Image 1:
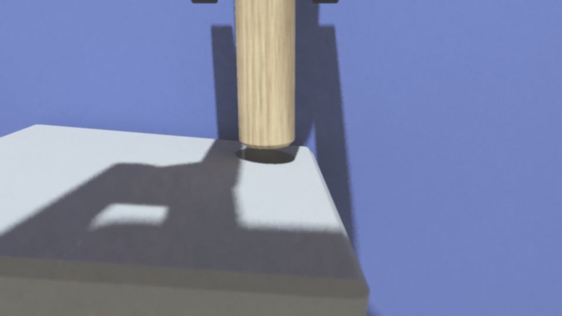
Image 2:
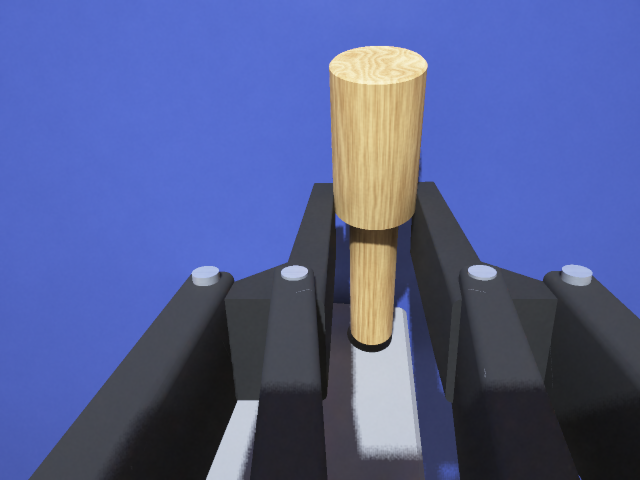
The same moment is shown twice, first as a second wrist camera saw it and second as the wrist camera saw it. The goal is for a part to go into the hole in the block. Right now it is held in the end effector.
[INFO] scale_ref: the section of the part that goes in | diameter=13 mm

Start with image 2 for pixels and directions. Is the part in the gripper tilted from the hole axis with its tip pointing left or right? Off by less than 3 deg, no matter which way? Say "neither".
right
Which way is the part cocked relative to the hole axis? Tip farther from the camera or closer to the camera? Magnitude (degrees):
1 deg farther
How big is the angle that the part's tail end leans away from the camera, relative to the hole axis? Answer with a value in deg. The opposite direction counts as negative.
-1
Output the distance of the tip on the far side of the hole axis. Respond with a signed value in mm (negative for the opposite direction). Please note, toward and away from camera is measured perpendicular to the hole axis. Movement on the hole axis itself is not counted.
-1.4
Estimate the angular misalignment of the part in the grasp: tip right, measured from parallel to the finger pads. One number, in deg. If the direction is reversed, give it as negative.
0
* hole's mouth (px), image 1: [265, 155]
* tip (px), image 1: [266, 143]
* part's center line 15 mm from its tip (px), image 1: [266, 78]
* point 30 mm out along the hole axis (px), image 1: [276, 25]
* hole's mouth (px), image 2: [369, 334]
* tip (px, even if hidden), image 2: [371, 331]
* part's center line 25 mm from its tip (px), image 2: [372, 272]
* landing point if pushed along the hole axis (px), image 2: [370, 338]
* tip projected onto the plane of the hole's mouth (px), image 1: [265, 157]
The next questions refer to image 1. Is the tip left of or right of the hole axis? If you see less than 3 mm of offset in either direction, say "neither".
neither
